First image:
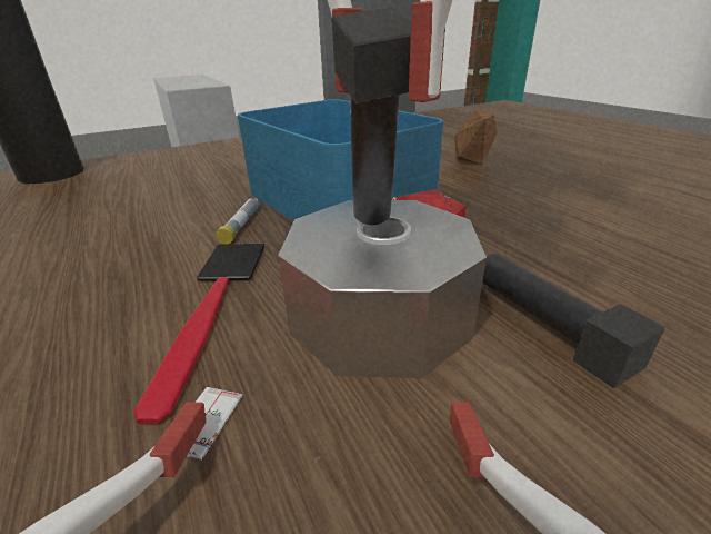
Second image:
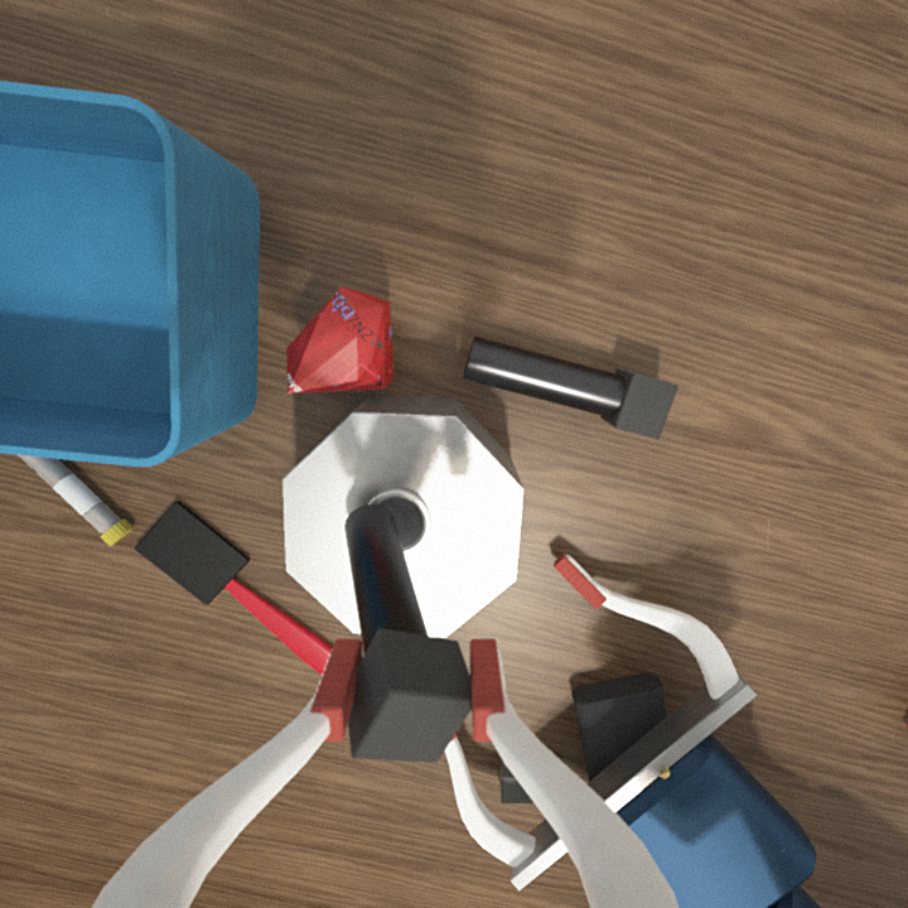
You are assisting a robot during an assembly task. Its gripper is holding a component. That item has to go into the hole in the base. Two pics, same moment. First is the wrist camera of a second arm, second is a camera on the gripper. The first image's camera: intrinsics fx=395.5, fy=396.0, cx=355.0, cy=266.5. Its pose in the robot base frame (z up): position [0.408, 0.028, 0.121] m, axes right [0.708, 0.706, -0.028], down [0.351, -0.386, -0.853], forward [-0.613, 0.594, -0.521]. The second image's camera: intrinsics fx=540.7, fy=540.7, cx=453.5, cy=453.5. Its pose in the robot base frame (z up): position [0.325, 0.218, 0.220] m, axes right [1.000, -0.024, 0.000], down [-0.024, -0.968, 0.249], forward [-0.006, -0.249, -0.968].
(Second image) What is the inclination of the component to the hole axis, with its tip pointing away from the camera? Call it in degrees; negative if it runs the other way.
-9
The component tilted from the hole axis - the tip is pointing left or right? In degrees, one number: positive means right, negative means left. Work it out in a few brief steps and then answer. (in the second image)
Tip at (369, 525)
50 mm back along its center line: (394, 636)
If it were straight, that would be at (339, 601)
The difference has a component of 64.2 px right
At about 3.94 px/mm, that's 64.2 / 3.94 = 16.3 mm
Its back end leans asin(16.3 / 50) = 19° that way, so its tip points left
Answer: -19
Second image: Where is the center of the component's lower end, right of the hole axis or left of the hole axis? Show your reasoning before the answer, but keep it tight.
Tip at (369, 525), hole at (396, 524)
Gap along the axis ≈ 4.4 mm
Pushed straight in, it lands at (371, 520)
Its miss has a component of 24.9 px left
Scale that way ≈ 2.9 px/mm
Offset = 24.9 / 2.9 = 8.6 mm
Answer: Left
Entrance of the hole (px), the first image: (383, 227)
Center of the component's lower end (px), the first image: (372, 211)
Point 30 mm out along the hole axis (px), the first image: (384, 159)
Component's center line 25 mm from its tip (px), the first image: (373, 166)
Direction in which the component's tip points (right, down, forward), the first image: [0.02, 0.61, 0.79]
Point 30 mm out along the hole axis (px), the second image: (386, 562)
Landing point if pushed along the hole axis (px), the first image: (372, 220)
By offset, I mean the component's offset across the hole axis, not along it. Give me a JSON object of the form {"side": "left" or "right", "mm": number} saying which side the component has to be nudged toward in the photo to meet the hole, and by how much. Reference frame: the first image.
{"side": "right", "mm": 5.3}
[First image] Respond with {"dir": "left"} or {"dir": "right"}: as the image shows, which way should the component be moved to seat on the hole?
{"dir": "right"}
